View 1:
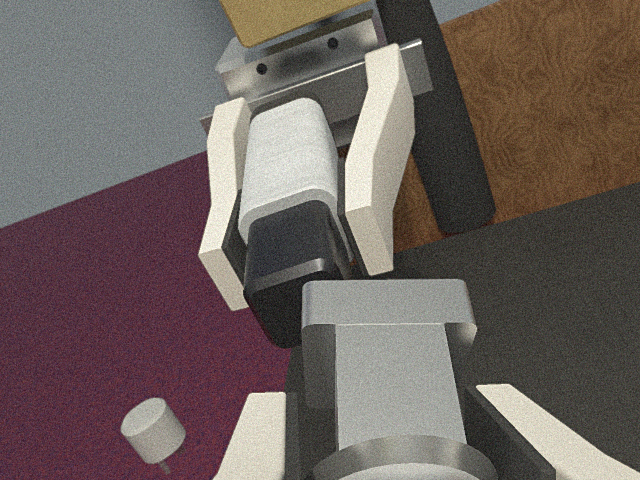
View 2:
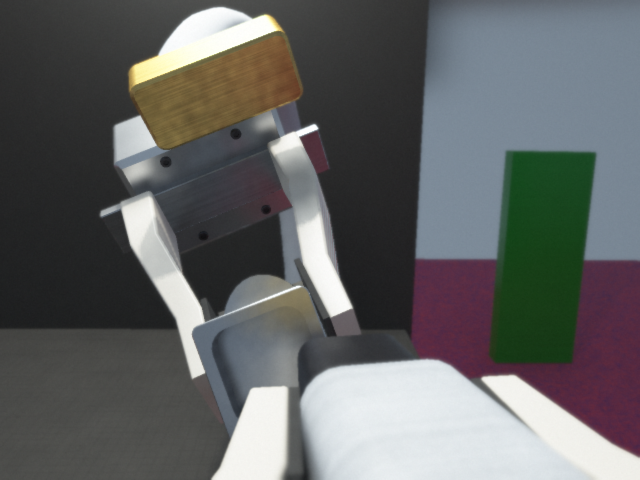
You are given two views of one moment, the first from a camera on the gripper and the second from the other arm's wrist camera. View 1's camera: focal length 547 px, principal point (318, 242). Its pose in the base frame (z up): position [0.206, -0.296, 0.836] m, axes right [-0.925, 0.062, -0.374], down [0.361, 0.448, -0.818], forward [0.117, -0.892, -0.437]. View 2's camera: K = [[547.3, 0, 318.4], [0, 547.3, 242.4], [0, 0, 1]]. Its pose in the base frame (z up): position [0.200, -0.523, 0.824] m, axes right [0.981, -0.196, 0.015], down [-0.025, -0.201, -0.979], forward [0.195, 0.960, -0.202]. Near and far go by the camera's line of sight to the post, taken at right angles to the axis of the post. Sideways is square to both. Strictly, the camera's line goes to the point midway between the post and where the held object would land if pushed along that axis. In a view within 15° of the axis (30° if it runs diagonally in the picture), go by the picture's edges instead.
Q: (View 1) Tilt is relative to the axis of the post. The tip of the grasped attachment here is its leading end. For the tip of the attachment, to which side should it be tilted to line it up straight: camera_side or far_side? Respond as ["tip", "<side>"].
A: ["tip", "far_side"]
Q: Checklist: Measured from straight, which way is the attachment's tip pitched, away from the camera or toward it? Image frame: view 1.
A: The tip is pitched 12° toward the camera.
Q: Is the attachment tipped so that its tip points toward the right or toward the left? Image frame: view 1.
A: Its tip points toward the right.
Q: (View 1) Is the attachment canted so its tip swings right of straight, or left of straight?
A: Right
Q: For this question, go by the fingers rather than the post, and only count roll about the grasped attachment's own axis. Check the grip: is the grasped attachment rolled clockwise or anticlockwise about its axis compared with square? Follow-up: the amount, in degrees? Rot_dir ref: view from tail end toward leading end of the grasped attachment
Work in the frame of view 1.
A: anticlockwise, 2°
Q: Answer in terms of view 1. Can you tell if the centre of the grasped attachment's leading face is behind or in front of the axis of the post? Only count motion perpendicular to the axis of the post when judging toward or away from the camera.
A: in front
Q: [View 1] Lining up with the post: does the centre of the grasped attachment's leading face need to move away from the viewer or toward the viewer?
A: away
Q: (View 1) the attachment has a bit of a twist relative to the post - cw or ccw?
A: cw
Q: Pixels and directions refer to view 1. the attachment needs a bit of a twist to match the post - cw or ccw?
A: ccw
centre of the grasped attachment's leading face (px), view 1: (379, 327)
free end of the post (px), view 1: (302, 311)
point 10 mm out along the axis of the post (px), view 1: (304, 340)
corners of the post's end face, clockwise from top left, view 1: (247, 294), (328, 267), (355, 327), (279, 351)
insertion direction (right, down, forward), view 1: [-0.06, -0.56, 0.83]
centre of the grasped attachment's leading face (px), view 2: (269, 364)
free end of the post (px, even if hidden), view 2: (349, 383)
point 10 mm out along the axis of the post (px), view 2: (341, 370)
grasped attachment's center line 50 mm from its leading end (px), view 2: (280, 345)
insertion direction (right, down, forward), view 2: [0.15, 0.09, -0.98]
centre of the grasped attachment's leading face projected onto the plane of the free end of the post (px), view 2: (273, 384)
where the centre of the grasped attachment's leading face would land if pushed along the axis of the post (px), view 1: (370, 285)
